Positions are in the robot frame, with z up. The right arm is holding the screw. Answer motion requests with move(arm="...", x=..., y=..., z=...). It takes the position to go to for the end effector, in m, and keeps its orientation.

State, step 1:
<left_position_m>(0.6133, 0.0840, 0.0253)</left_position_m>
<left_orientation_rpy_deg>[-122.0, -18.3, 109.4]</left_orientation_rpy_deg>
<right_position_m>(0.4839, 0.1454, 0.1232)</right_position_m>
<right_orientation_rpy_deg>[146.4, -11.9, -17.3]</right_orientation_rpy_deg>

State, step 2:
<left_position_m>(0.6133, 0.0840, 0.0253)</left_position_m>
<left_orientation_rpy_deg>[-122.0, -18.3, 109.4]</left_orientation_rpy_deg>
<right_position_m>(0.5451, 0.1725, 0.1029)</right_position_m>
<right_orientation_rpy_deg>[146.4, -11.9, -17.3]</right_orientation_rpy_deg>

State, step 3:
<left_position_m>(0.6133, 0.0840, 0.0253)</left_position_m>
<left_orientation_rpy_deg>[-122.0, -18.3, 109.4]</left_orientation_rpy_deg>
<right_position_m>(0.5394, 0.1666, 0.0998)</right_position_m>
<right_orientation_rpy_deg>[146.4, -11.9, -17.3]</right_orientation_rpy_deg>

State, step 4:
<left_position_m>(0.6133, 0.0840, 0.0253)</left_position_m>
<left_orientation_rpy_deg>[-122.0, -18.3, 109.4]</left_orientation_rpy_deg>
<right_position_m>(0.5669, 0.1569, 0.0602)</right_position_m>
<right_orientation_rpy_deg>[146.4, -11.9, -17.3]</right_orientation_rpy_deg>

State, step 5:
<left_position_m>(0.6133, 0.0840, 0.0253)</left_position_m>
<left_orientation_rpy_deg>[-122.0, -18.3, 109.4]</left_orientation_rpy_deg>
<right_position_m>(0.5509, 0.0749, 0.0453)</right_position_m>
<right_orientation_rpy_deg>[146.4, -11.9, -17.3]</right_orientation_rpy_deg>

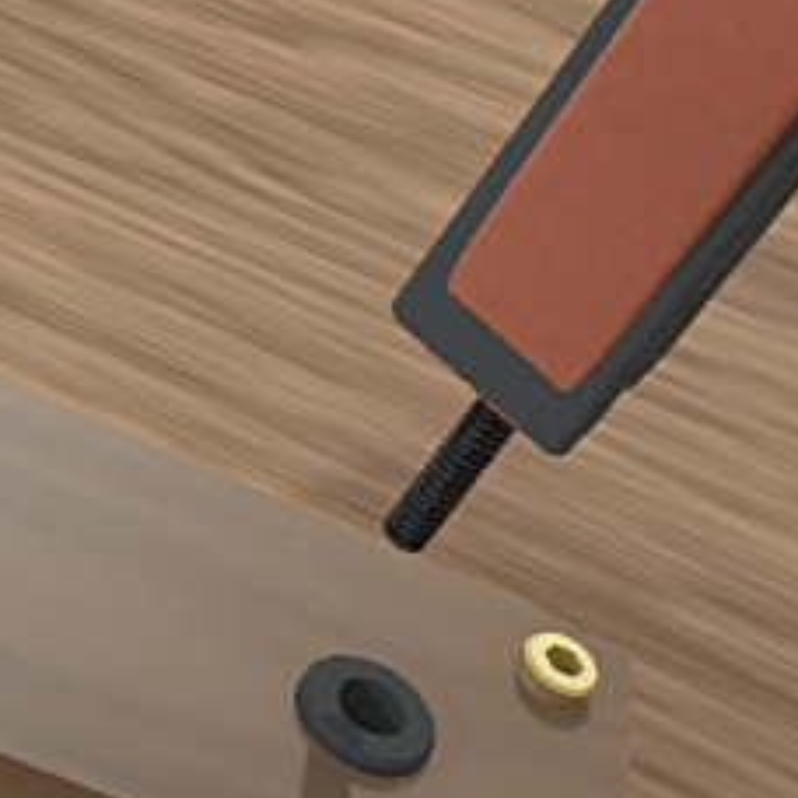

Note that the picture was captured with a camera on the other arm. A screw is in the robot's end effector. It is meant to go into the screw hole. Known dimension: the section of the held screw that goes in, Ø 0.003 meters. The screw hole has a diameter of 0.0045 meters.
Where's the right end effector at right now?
(0.5509, 0.0749, 0.0453)
